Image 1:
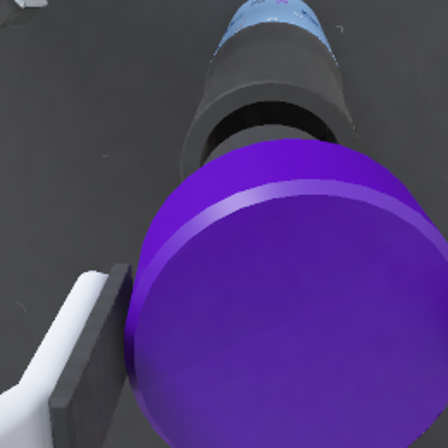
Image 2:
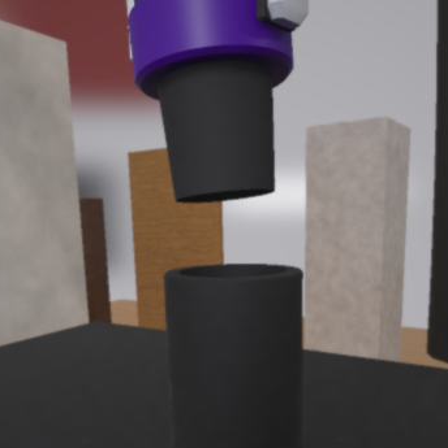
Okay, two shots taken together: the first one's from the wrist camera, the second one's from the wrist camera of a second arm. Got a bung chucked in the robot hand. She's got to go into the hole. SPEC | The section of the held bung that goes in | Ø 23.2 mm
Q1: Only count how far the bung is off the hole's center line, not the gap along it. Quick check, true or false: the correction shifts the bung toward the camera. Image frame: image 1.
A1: False
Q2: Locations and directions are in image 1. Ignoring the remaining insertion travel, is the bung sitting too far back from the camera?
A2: No.
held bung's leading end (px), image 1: (270, 196)
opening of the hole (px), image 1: (271, 170)
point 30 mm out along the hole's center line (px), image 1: (269, 254)
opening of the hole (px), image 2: (232, 270)
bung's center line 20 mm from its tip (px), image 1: (285, 263)
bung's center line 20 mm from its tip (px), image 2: (216, 98)
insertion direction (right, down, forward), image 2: [0.03, 0.98, 0.20]
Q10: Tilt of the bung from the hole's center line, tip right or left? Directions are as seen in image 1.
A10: left
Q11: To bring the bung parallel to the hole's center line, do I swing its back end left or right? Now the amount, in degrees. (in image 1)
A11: 5.4 degrees left
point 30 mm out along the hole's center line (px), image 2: (229, 127)
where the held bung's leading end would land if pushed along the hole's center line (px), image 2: (227, 271)
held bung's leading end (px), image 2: (225, 196)
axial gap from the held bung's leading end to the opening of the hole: 16 mm
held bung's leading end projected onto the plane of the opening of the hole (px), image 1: (271, 159)
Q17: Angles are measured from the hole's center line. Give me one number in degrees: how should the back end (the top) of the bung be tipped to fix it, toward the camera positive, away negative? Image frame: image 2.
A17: +3.8°
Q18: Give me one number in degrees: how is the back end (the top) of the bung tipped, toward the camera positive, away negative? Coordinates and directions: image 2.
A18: -3.8°
